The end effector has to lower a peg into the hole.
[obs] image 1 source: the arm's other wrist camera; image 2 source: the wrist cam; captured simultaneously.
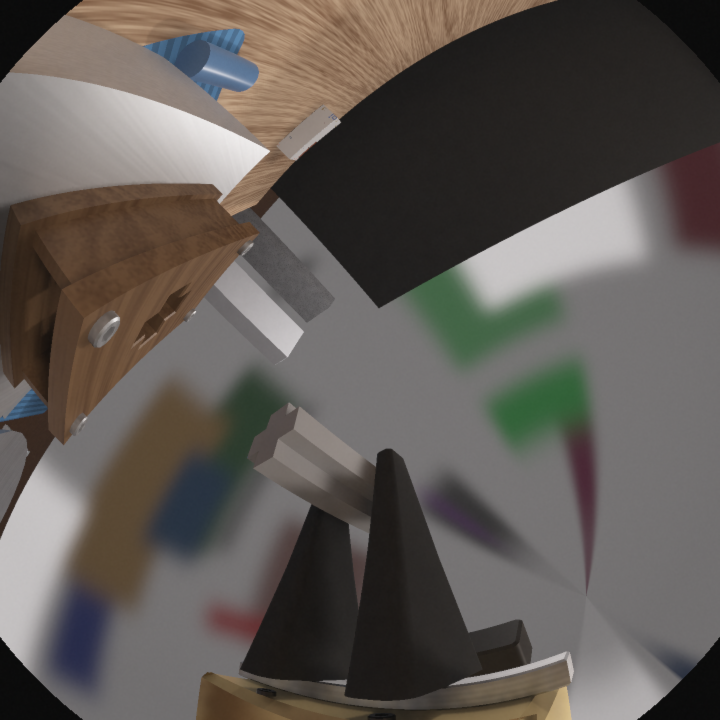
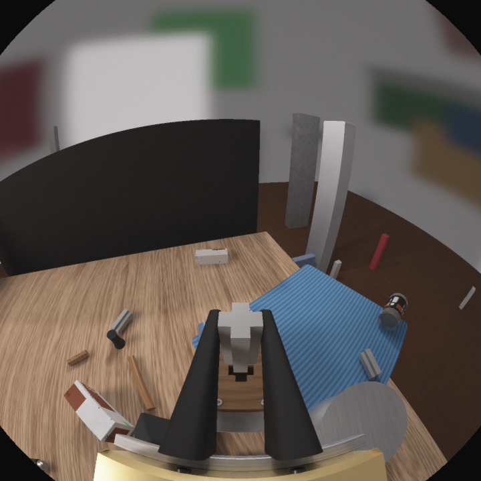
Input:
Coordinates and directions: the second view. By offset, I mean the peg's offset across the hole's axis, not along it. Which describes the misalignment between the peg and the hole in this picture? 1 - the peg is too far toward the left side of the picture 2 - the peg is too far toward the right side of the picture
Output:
1

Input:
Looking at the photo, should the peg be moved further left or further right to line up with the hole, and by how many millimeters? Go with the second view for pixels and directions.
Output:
Further right, 0.6 mm

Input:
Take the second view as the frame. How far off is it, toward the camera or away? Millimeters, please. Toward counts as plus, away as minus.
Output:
+6.4 mm
